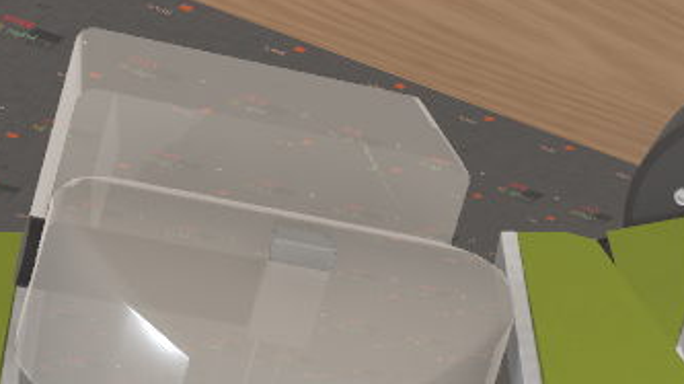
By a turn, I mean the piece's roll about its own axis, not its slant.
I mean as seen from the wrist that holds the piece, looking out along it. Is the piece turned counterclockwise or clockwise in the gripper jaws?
Clockwise
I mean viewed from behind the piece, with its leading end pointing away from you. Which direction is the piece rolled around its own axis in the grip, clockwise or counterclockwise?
Clockwise
